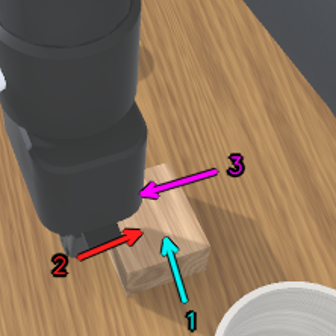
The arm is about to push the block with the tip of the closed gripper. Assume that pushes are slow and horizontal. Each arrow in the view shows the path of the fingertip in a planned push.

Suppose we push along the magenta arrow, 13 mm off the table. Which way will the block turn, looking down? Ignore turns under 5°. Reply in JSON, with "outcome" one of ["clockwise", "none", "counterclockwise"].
{"outcome": "counterclockwise"}
